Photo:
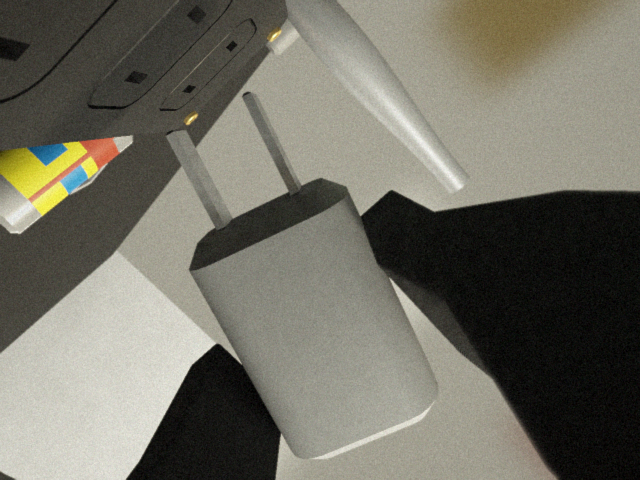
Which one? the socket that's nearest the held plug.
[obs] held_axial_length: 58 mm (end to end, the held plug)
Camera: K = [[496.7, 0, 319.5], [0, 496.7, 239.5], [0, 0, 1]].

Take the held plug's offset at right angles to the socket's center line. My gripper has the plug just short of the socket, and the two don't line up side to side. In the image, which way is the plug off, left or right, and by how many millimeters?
Left, 1.8 mm
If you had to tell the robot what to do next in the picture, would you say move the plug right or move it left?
I'd say move it right.
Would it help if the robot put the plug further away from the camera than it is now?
No
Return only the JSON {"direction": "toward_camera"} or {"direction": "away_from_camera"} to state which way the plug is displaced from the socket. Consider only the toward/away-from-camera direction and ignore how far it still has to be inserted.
{"direction": "away_from_camera"}
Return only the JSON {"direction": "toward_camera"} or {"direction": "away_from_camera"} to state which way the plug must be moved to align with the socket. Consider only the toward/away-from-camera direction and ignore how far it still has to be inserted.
{"direction": "toward_camera"}
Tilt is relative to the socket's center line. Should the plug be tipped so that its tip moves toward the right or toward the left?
Its tip should move toward the left.
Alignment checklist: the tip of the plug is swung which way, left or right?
right
